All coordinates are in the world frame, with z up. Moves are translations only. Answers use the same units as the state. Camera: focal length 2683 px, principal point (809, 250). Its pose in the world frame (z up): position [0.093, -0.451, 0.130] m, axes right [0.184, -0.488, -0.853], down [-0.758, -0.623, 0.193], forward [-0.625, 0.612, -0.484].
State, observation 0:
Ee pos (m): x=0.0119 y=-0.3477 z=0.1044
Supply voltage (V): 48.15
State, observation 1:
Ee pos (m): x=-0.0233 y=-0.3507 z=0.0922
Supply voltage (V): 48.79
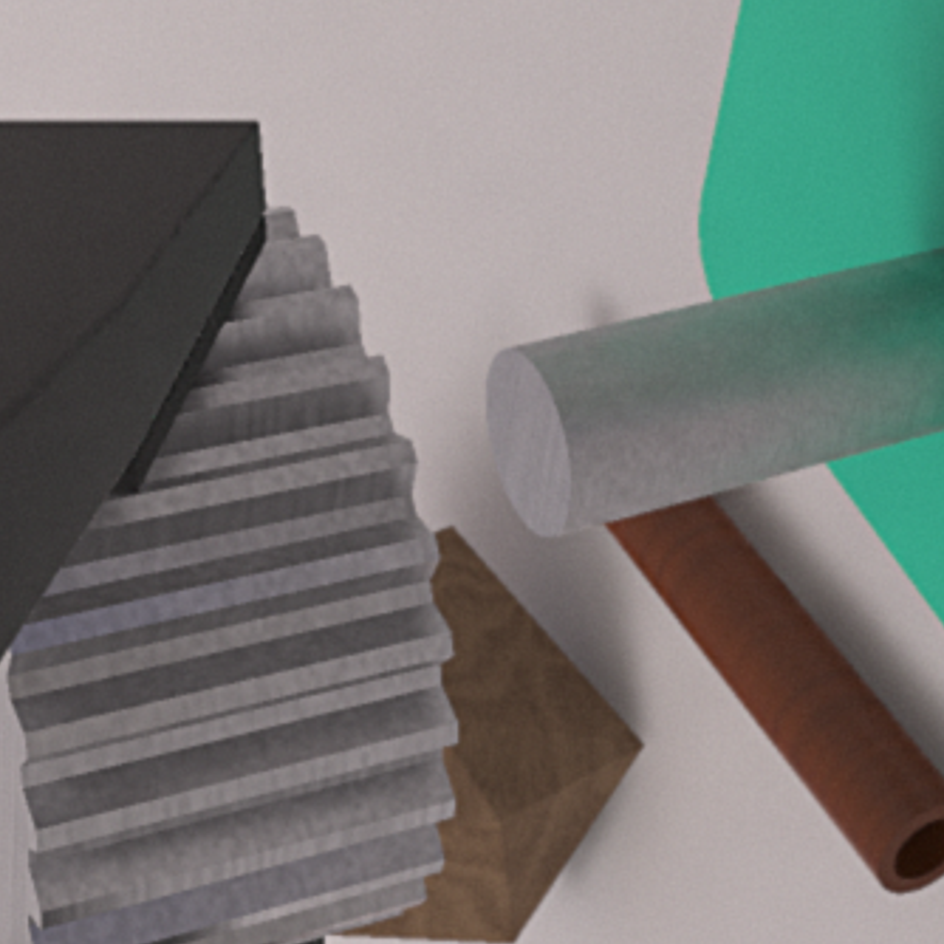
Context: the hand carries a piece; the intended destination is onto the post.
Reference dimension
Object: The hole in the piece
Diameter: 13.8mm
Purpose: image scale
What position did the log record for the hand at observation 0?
x=0.0119 y=-0.3477 z=0.1044
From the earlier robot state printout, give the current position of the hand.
x=-0.0233 y=-0.3507 z=0.0922
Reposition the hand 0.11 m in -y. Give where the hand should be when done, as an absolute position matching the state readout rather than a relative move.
x=-0.0233 y=-0.4607 z=0.0922
